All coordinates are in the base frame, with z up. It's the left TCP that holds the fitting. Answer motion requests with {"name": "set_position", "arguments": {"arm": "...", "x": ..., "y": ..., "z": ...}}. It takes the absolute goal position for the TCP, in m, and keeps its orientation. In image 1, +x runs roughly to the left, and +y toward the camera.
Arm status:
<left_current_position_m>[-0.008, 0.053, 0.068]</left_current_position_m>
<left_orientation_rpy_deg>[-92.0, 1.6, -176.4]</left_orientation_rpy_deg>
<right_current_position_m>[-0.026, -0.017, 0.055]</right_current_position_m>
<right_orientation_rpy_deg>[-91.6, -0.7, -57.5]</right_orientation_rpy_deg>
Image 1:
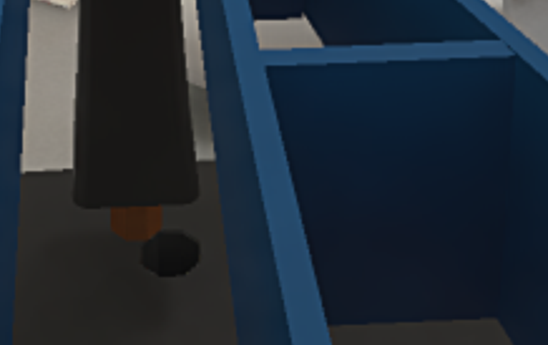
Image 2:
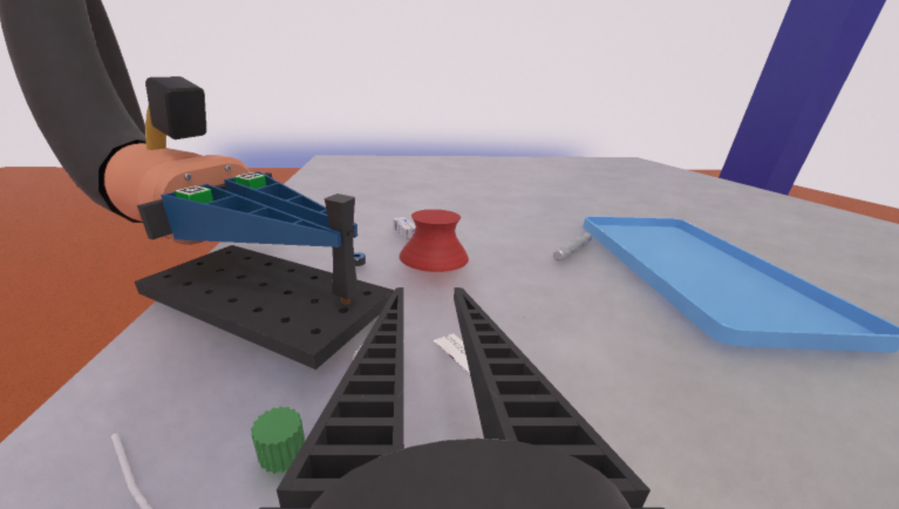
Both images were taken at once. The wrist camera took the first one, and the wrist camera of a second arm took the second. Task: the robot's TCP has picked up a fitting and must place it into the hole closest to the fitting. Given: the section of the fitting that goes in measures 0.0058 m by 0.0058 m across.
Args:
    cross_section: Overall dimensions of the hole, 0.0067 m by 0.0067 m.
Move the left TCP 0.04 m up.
{"name": "set_position", "arguments": {"arm": "left", "x": -0.008, "y": 0.053, "z": 0.108}}

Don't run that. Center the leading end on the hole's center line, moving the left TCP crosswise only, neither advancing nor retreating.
{"name": "set_position", "arguments": {"arm": "left", "x": -0.012, "y": 0.053, "z": 0.068}}

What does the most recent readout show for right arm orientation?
[-91.6, -0.7, -57.5]
